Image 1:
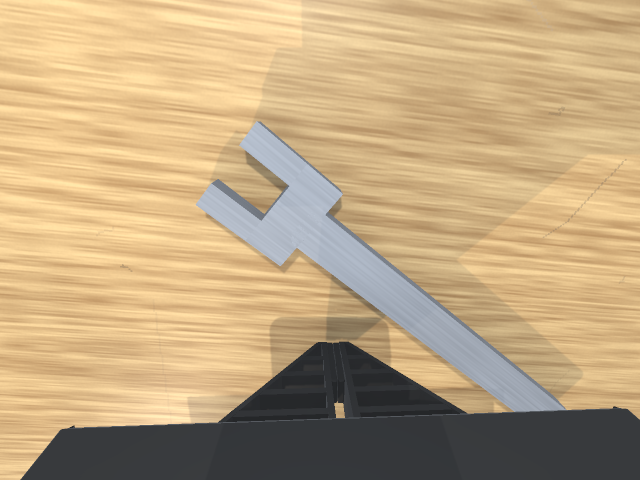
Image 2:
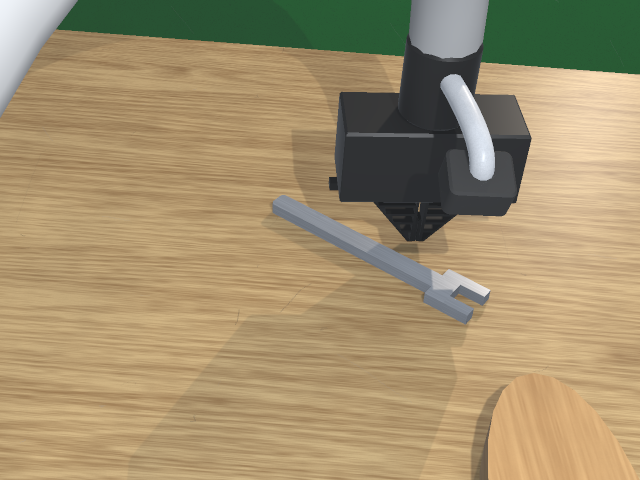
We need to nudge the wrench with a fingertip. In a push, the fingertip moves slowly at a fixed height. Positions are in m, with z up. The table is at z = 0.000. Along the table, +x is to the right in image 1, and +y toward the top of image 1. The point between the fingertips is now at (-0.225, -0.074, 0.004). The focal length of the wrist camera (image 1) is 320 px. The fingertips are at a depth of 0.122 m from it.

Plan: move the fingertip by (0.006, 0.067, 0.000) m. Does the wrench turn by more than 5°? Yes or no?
Yes
